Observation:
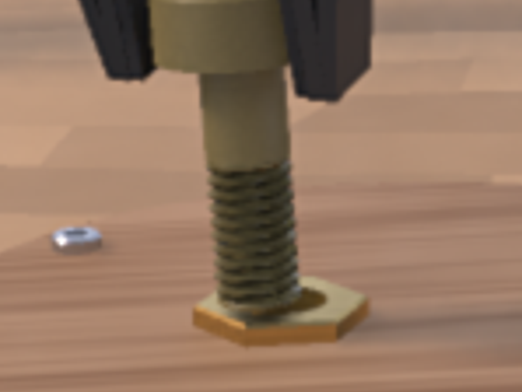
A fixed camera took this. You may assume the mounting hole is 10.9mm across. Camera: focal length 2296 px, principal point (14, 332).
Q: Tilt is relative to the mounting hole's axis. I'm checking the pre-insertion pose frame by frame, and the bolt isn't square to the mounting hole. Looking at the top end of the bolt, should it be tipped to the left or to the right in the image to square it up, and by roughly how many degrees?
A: To the right, about 3°
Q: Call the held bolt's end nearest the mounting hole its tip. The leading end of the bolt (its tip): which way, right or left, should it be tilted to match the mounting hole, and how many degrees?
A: Left, 3°
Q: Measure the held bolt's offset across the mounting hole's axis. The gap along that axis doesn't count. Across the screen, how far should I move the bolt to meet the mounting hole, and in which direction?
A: 2.5 mm to the right
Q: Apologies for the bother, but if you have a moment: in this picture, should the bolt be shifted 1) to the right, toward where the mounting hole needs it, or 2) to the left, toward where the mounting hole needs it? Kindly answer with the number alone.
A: 1
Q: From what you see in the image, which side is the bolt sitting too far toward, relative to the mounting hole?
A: The left
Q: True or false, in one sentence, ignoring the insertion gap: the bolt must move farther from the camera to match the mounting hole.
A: True, it must move farther from the camera.
